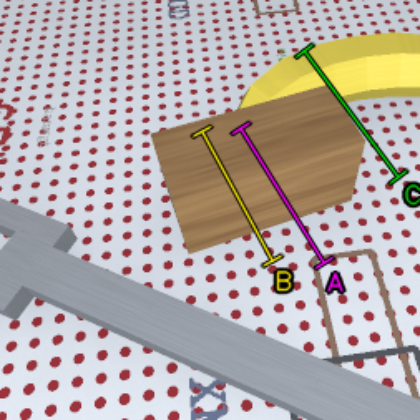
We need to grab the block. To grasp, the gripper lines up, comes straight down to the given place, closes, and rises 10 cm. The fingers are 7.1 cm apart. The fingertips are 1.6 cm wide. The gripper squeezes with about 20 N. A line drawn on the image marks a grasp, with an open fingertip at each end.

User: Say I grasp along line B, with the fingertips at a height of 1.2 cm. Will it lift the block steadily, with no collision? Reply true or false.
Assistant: true
